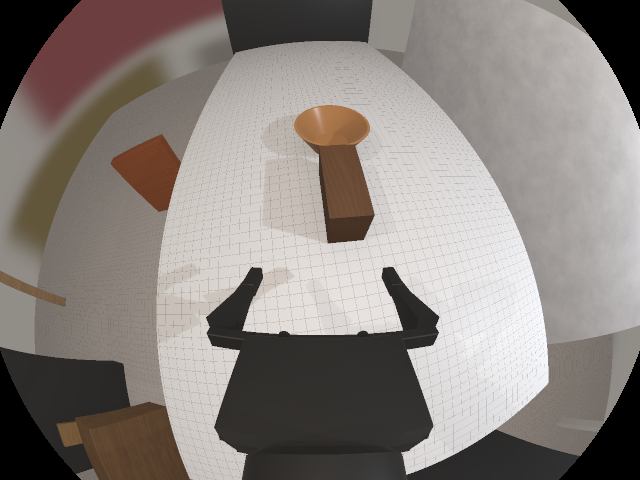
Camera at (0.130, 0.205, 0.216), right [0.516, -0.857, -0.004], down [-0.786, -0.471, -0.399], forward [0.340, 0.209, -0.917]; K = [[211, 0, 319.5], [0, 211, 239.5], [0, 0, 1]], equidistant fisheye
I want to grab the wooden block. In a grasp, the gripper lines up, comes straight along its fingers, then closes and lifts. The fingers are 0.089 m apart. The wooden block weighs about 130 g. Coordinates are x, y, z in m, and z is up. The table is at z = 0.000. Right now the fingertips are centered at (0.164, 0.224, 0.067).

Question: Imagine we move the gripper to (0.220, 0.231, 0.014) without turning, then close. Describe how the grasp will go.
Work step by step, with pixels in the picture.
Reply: Open fingertips: (301, 238) and (384, 238)
Their height above the table: 0.014 m
Way in: clear.
The fingers overlap it by 0.003 m from their tips.
They meet a corner or a slope.
That's too steep for friction to hold.
Answer: It slips out as the fingers close.
